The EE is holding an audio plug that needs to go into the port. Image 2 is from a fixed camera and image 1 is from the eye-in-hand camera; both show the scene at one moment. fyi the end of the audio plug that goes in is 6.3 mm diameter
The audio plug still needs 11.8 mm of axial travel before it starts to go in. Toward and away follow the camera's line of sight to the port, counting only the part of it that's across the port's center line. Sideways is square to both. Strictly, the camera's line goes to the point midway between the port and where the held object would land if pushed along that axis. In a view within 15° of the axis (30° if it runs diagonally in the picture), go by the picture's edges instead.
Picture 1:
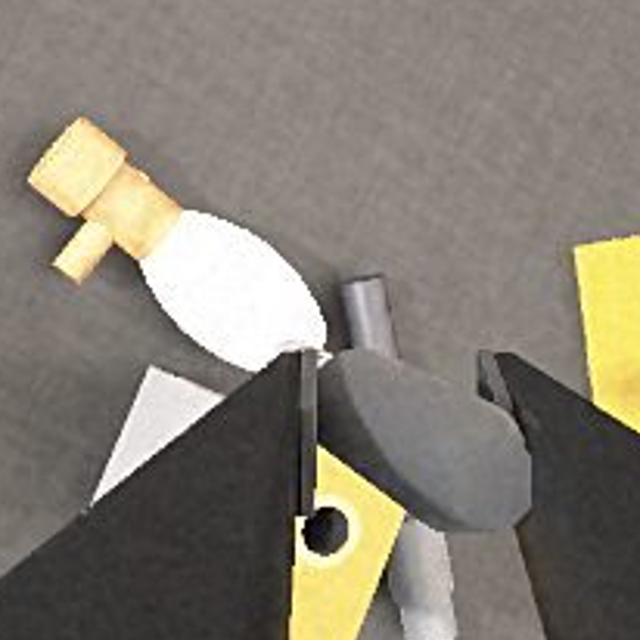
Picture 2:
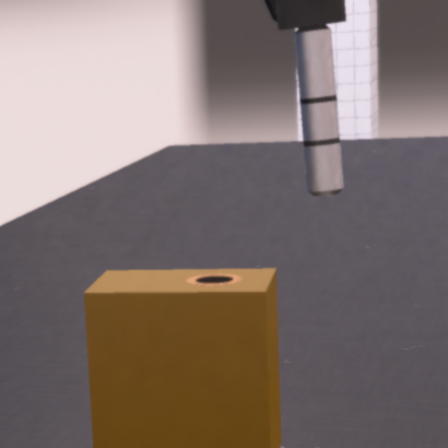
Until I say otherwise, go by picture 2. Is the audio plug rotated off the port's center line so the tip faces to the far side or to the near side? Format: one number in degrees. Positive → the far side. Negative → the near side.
-3

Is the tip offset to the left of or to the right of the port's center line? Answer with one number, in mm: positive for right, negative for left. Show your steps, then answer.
Tip at [325, 194], port at [214, 279]
Gap along the axis ≈ 11.8 mm
Pushed straight in, it lands at [327, 258]
Its miss has a component of 113.4 px right
Scale that way ≈ 5.8 px/mm
Offset = 113.4 / 5.8 = 19.6 mm
Answer: 19.6

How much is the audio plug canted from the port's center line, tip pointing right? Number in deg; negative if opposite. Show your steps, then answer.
Tip at [325, 194]
30 mm back along its center line: [312, 25]
If it were straight, that would be at [322, 24]
The difference has a component of 9.9 px left
At about 5.93 px/mm, that's 9.9 / 5.93 = 1.7 mm
Its tail end leans asin(1.7 / 30) = 3° that way, so its tip points right
Answer: 3

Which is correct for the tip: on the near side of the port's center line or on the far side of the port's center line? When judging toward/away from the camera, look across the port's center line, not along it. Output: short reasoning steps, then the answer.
Picture 2: tip at [325, 194], port at [214, 279]
Picture 1: tip at [290, 363], port at [325, 530]
Let g be the gap along the axis, d the offset away from picture 2's camera, and s the offset to the right in picture 2
s ≈ 19.5 mm
In picture 2 it looks 14.6 mm out along the axis: 0.98 g + 0.21 d - 0.01 s = 14.6
In picture 1 it looks -14.0 mm out along the axis: 0.38 g - 0.89 d - 0.25 s = -14.0
Solving: g = 11.8 mm, d = 15.3 mm
Answer: Far side
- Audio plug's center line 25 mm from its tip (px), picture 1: [346, 396]
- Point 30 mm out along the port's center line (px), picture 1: [413, 584]
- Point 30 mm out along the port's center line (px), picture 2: [207, 107]
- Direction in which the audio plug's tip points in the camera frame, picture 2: [0.12, 0.98, 0.14]
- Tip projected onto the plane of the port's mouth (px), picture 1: [262, 353]
